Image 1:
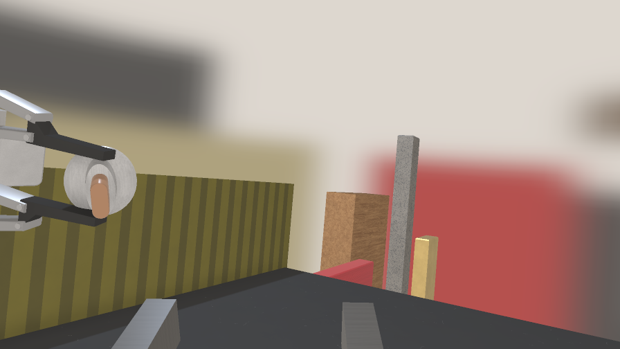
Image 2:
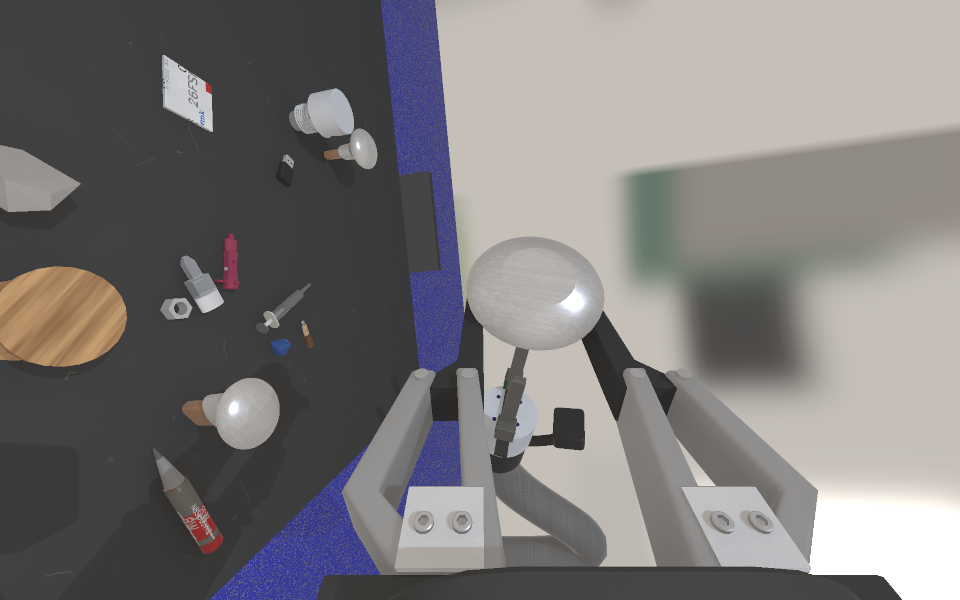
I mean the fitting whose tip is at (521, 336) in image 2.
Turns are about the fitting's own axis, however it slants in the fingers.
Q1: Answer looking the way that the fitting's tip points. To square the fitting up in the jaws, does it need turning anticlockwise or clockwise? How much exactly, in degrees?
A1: 11° anticlockwise

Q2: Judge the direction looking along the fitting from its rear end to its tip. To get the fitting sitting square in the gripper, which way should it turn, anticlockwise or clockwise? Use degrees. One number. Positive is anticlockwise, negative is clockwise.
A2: 11

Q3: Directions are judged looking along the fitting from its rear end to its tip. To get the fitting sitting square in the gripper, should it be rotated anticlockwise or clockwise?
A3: anticlockwise

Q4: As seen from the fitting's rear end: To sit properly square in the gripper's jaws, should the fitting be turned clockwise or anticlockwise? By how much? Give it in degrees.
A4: 11° anticlockwise
